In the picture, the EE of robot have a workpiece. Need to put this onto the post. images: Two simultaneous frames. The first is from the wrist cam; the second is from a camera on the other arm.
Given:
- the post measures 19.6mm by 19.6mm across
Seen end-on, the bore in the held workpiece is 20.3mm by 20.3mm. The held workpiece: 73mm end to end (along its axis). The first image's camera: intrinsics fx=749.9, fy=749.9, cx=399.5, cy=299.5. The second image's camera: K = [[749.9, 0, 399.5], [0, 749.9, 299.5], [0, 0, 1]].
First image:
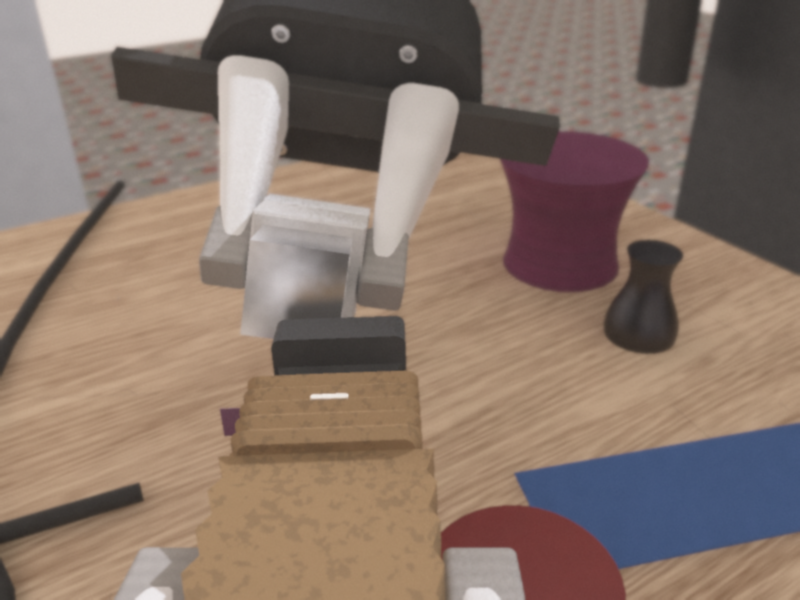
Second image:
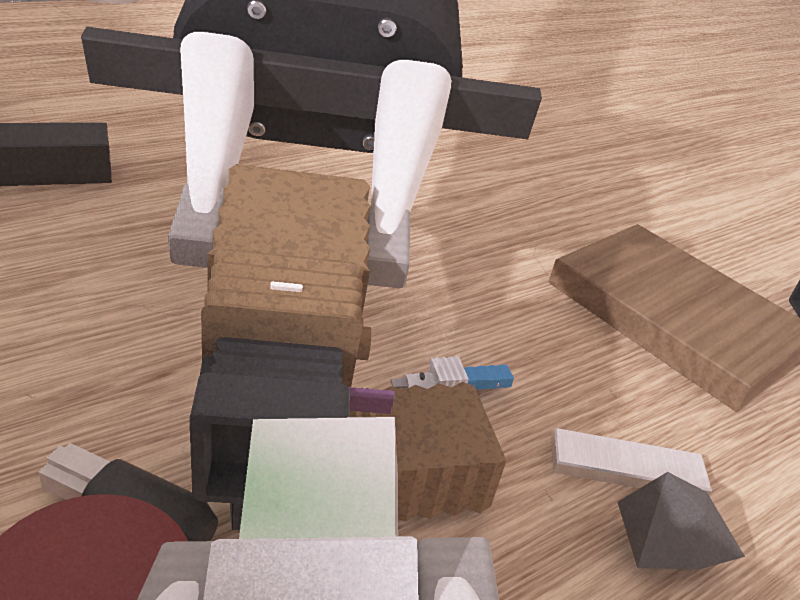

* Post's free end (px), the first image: (294, 294)
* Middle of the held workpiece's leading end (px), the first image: (344, 371)
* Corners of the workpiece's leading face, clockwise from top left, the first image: (275, 319), (404, 314), (408, 420), (288, 424)
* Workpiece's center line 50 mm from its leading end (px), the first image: (326, 560)
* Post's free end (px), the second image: (330, 448)
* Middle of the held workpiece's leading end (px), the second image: (267, 465)
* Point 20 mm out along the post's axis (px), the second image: (336, 336)
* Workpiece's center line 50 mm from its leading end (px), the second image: (290, 270)
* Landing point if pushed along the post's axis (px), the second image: (265, 485)
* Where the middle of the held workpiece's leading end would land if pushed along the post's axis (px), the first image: (345, 365)

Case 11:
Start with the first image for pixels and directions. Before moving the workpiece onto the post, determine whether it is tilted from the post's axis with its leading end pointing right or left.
Left

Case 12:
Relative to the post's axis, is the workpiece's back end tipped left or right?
Right

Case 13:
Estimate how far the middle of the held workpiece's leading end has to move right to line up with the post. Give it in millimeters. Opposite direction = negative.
-13.6

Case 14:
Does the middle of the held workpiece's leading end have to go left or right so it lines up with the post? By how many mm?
Left, 13.6 mm

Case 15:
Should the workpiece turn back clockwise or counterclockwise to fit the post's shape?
clockwise

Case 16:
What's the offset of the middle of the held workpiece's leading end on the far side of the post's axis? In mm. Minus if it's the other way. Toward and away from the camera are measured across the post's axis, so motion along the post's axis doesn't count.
11.8

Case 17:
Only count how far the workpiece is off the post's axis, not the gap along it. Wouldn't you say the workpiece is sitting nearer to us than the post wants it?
No

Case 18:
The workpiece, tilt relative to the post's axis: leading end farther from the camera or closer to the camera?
Closer

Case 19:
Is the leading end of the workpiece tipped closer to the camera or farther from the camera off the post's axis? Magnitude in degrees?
Closer, 11°

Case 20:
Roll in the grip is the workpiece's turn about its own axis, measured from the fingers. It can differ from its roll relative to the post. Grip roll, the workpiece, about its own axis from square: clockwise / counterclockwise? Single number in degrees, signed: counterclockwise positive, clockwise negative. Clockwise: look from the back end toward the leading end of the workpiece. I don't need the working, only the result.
1

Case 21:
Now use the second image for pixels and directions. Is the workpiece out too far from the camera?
Yes

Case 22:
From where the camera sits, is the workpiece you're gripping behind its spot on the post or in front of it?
Behind

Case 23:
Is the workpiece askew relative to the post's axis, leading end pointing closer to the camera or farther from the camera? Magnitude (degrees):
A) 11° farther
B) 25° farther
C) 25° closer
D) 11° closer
D

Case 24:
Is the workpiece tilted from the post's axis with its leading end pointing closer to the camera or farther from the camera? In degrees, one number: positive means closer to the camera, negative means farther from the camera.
11
